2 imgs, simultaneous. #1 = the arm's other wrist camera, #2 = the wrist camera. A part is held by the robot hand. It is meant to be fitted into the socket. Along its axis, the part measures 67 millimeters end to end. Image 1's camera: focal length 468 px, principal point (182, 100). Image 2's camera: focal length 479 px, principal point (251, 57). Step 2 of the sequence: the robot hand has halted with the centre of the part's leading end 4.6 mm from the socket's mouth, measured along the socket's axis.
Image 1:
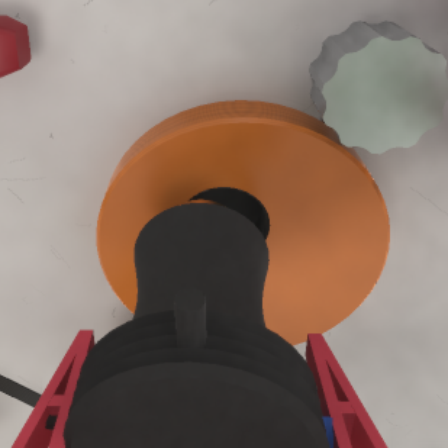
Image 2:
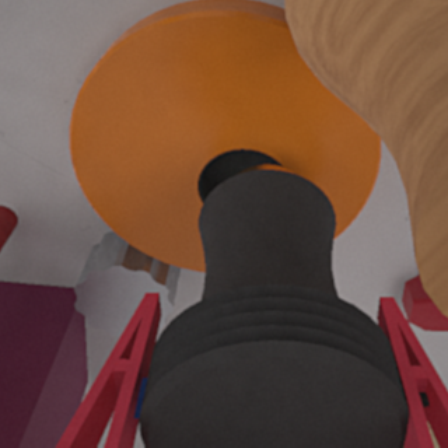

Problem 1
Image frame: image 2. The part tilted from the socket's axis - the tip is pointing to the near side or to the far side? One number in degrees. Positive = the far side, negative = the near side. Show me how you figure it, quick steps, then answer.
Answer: Tip at (266, 198)
50 mm back along its center line: (271, 351)
If it were straight, that would be at (268, 350)
The difference has a component of 0.6 px to the far side
At about 3.11 px/mm, that's 0.6 / 3.11 = 0.2 mm
Its rear end leans asin(0.2 / 50) = 0° that way
So: 0
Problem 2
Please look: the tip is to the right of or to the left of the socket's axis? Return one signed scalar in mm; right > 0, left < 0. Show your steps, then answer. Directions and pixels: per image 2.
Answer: Tip at (266, 198), socket at (244, 188)
Gap along the axis ≈ 4.6 mm
Pushed straight in, it lands at (266, 189)
Its miss has a component of 22.2 px right
Scale that way ≈ 3.1 px/mm
Offset = 22.2 / 3.1 = 7.2 mm
So: 7.2
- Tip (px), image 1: (201, 233)
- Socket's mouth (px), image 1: (223, 226)
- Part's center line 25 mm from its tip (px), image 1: (199, 293)
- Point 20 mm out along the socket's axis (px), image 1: (226, 269)
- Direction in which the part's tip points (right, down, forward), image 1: [0.06, -0.38, 0.92]
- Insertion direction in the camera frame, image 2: [0.02, -0.39, 0.92]
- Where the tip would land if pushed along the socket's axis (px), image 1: (201, 224)
